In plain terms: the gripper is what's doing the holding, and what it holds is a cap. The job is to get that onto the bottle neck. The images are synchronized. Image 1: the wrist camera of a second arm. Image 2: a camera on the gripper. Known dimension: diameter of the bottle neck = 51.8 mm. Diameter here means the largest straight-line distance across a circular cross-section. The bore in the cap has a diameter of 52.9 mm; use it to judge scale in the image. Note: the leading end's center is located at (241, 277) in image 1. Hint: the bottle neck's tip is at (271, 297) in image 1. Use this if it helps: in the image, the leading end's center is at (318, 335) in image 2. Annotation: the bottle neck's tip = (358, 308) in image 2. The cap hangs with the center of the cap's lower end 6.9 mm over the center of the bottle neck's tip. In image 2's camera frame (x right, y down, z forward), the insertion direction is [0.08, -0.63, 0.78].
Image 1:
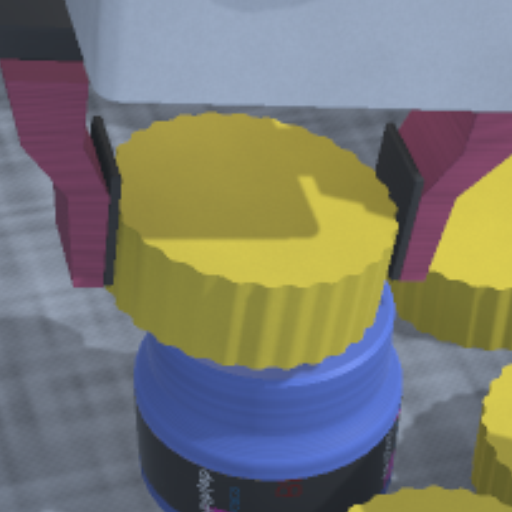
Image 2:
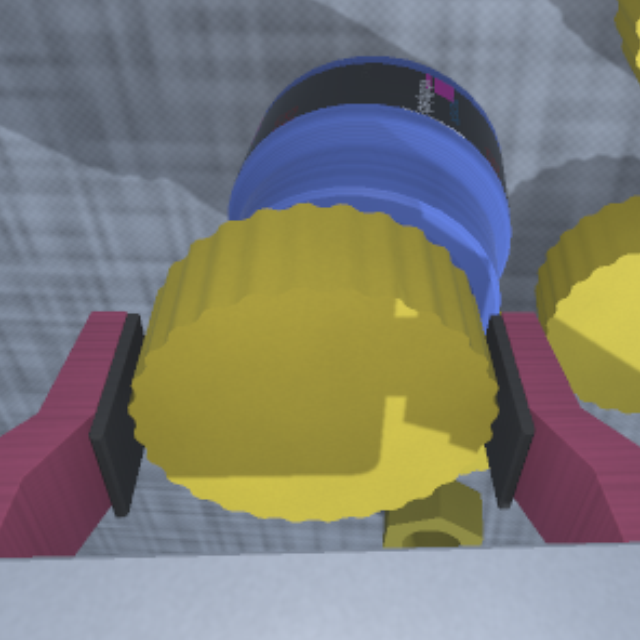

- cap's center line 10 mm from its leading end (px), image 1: (248, 235)
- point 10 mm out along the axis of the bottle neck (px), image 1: (272, 258)
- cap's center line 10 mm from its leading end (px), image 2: (317, 378)
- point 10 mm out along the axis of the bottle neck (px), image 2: (352, 348)
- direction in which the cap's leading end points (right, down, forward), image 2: [-0.06, -0.63, 0.78]
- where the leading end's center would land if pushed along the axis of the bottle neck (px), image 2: (323, 308)
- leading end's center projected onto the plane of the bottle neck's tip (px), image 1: (241, 304)
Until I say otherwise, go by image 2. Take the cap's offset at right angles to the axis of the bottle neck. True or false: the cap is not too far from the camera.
False
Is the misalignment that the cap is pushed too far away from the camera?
Yes
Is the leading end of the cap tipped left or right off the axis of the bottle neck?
left
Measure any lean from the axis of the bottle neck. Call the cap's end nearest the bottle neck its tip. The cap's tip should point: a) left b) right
b
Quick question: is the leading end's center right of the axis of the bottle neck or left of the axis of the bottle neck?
left
